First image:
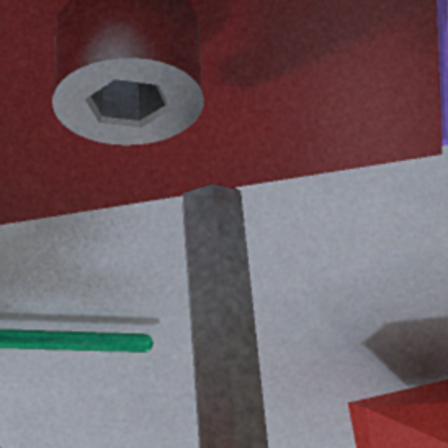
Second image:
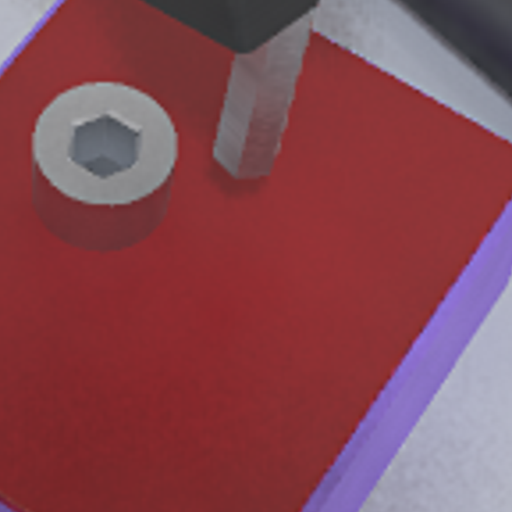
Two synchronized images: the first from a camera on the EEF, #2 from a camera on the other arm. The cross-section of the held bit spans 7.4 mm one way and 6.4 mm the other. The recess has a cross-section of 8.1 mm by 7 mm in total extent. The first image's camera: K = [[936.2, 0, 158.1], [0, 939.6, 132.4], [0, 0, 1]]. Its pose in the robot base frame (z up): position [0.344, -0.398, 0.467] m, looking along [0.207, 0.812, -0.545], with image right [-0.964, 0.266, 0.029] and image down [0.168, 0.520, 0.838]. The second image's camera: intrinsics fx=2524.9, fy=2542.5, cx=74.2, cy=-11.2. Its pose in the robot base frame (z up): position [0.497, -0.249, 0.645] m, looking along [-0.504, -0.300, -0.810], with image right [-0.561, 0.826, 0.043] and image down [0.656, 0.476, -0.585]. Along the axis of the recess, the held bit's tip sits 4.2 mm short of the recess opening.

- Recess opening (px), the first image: (128, 104)
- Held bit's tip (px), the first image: (211, 196)
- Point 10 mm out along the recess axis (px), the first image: (129, 188)
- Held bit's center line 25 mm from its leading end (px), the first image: (230, 420)
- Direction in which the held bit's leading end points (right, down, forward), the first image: [-0.05, -0.85, 0.52]
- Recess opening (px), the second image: (105, 142)
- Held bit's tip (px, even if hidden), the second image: (245, 153)
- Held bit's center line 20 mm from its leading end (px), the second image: (271, 48)
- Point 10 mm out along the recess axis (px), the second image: (110, 92)
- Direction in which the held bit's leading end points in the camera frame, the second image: [-0.08, 0.58, 0.81]
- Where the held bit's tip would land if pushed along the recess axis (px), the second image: (241, 174)
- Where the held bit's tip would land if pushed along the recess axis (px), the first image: (208, 164)

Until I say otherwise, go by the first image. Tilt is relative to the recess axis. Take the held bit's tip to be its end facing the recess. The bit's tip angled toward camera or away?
toward

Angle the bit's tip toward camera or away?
away

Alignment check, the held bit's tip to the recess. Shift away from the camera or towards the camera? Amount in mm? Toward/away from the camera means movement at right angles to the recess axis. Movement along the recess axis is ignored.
Towards, 13 mm

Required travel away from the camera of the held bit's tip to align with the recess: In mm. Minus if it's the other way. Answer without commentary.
-13

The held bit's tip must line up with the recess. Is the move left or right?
Left

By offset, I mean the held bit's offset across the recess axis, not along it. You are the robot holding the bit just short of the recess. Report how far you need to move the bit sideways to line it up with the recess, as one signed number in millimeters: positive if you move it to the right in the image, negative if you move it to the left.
-9 mm

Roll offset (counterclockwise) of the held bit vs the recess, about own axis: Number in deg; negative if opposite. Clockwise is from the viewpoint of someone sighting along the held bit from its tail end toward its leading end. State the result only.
-15.5
